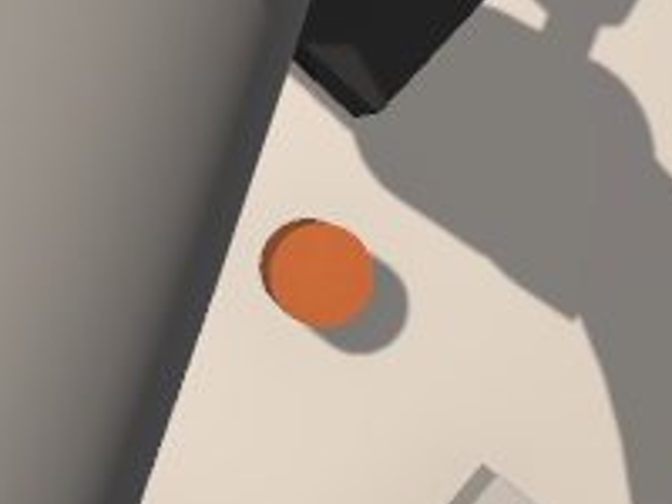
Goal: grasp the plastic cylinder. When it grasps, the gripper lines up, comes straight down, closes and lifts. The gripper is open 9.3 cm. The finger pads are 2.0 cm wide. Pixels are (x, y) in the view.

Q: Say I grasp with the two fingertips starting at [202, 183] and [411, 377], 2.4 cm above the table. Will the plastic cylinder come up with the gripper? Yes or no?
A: Yes
